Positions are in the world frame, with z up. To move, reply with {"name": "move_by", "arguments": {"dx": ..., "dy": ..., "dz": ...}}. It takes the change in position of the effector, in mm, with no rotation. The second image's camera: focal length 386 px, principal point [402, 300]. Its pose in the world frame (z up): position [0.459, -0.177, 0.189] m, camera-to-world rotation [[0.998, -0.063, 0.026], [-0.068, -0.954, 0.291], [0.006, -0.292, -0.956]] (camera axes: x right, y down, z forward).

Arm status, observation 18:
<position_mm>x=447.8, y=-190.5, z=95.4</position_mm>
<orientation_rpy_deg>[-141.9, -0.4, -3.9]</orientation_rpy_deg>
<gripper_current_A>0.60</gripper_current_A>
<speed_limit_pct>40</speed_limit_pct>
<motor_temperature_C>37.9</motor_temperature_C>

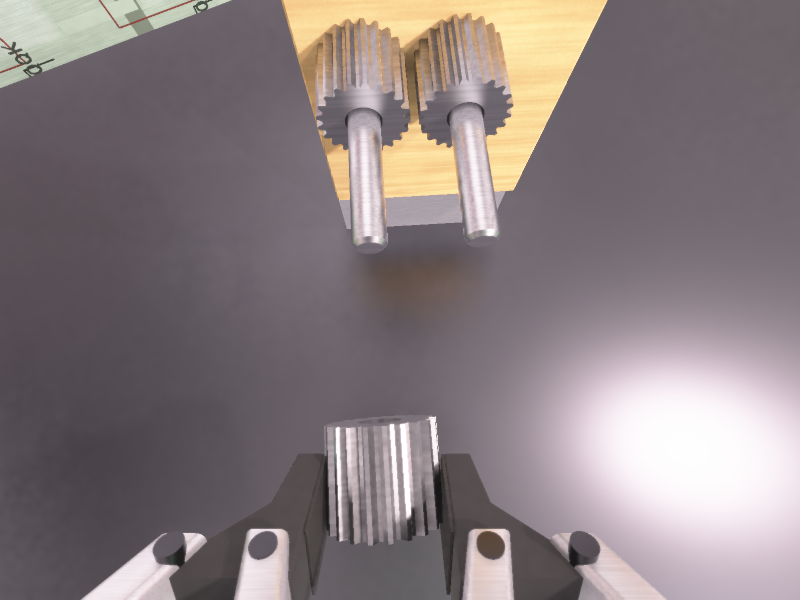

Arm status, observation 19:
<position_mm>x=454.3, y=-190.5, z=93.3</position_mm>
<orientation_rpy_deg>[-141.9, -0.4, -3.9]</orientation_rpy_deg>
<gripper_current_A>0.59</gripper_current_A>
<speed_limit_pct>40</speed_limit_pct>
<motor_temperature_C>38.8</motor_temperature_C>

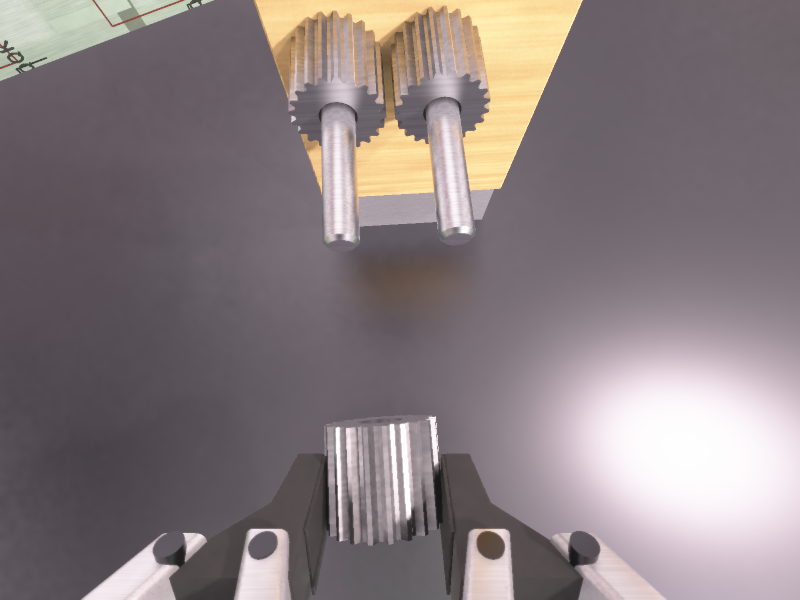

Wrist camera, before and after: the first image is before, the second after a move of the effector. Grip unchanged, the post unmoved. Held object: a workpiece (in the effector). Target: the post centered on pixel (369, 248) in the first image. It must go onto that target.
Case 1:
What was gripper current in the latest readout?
0.59 A
